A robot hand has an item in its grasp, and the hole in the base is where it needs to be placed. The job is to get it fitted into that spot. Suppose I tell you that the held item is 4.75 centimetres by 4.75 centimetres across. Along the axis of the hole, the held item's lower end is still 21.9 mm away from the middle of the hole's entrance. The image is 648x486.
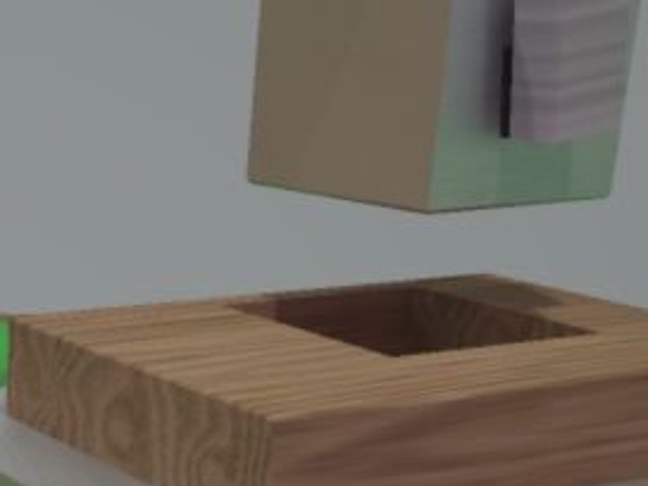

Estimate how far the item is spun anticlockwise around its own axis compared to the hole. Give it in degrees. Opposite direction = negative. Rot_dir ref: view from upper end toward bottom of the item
+4
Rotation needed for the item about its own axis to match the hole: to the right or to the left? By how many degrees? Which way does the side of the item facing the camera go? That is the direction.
left, 4°
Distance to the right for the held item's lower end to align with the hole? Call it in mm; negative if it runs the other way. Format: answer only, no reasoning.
-0.5
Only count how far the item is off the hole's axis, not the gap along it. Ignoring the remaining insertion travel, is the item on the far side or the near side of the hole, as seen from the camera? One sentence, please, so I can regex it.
It is on the far side.
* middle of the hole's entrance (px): (405, 318)
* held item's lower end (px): (423, 190)
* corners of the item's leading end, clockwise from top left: (251, 183), (419, 171), (603, 198), (427, 214)
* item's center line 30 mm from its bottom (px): (442, 27)
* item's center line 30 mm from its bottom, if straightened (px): (442, 27)
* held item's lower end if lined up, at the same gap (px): (418, 201)
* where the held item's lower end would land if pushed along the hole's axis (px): (409, 303)
